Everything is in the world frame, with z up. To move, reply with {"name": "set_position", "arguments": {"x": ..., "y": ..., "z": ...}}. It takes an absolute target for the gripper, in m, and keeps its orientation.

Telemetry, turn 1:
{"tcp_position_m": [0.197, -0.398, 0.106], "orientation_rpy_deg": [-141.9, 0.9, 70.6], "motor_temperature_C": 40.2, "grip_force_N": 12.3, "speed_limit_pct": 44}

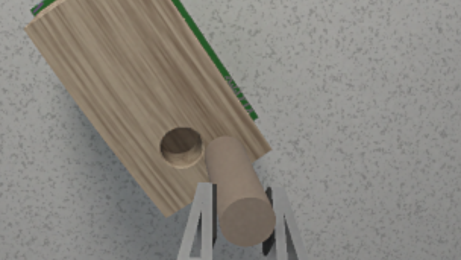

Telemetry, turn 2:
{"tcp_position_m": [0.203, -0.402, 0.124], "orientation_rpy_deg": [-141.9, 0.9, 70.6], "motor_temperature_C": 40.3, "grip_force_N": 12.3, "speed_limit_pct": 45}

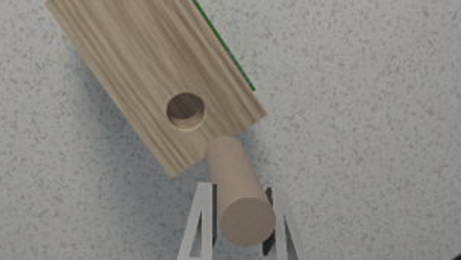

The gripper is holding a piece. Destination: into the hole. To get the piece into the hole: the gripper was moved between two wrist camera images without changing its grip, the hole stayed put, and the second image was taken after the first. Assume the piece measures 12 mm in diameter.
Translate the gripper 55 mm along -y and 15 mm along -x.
{"name": "set_position", "arguments": {"x": 0.188, "y": -0.457, "z": 0.124}}
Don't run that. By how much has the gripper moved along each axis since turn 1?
[0.006, -0.004, 0.018]
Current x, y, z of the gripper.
[0.203, -0.402, 0.124]
